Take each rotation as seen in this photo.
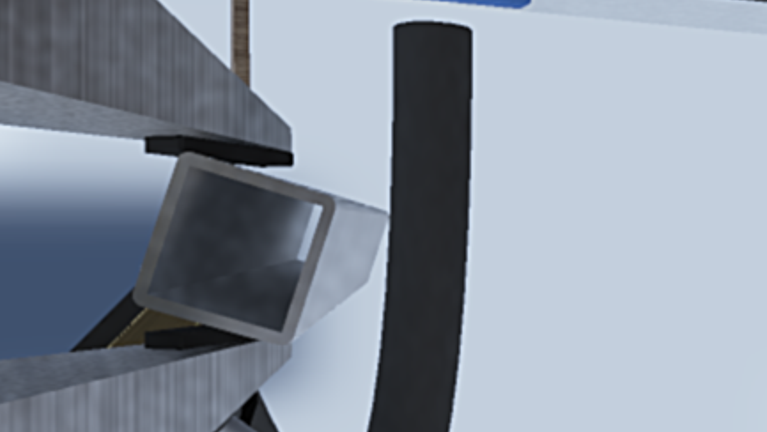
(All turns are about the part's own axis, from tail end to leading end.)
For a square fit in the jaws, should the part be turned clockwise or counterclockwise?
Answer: counterclockwise
